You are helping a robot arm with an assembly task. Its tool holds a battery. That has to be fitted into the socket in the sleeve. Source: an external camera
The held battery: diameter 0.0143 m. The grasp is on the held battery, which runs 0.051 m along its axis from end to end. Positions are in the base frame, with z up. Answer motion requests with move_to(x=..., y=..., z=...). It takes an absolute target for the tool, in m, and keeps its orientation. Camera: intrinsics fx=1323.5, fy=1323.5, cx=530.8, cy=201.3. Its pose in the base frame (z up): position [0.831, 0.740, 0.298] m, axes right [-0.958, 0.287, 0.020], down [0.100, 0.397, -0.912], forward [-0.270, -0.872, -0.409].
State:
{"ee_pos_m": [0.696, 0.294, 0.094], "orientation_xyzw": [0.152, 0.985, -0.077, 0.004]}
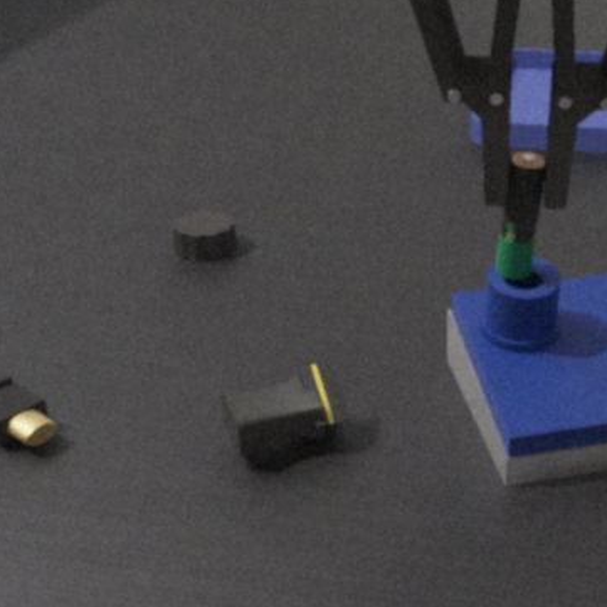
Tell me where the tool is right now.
[0.696, 0.294, 0.094]
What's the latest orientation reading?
[0.152, 0.985, -0.077, 0.004]
